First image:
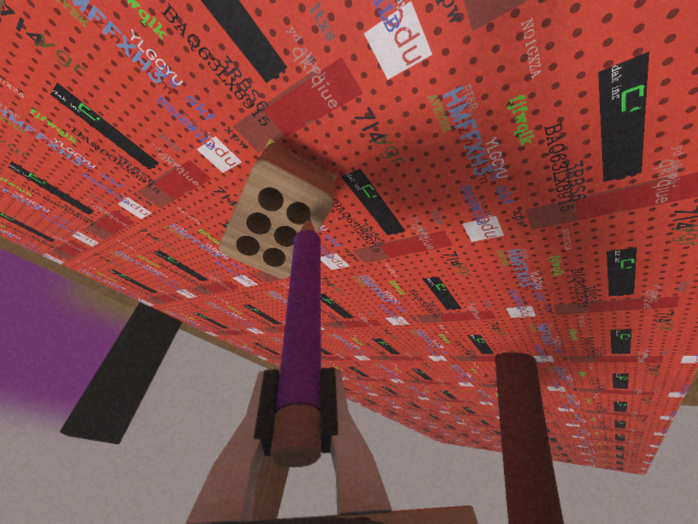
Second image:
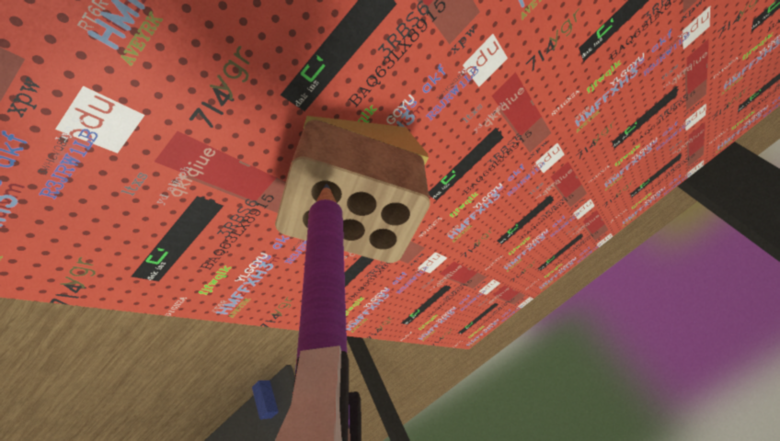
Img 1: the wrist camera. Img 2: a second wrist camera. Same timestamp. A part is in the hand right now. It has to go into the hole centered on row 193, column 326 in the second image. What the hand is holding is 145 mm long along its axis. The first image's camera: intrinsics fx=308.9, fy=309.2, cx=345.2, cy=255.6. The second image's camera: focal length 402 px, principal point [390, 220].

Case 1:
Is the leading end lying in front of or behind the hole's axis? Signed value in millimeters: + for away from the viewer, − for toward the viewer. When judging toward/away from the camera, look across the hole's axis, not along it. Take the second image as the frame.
-7.2
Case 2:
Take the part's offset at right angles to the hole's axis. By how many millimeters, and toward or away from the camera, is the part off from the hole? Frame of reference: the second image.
7.2 mm toward the camera.
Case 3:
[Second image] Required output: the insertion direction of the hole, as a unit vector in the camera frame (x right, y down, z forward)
[-0.01, -0.62, 0.78]
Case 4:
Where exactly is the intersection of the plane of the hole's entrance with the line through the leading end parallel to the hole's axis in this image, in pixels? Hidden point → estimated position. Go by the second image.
[327, 182]
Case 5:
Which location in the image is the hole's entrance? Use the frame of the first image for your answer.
[298, 213]
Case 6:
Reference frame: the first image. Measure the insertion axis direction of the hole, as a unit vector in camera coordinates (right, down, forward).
[-0.05, -0.54, 0.84]
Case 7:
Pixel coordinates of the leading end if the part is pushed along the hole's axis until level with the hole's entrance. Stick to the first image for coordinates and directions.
[308, 216]
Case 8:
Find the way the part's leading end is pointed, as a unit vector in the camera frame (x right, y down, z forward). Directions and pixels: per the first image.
[-0.06, -0.63, 0.78]
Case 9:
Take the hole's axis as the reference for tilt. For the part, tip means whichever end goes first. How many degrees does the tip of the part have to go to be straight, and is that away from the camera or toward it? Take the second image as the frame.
4°, toward the camera
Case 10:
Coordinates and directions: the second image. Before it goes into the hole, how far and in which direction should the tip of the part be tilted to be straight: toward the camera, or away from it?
4° toward the camera
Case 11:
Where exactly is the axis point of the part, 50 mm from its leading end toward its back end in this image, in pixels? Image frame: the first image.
[306, 265]
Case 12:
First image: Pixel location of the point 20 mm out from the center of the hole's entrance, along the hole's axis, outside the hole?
[296, 226]
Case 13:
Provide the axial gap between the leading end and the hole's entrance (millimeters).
2.8 mm
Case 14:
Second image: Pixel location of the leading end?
[326, 185]
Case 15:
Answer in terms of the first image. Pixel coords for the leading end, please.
[308, 218]
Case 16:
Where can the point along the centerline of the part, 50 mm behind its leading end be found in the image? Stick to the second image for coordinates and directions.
[325, 244]
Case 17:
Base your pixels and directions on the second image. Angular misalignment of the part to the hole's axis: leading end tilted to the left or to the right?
Left
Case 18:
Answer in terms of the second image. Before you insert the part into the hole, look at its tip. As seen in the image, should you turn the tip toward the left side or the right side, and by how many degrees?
The right side, 5 degrees
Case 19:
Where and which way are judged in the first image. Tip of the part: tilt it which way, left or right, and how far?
2° to the right
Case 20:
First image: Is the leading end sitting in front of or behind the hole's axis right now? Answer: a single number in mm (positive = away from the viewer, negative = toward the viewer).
+0.7
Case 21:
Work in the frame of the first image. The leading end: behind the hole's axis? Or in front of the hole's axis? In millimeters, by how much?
Behind, 0.7 mm
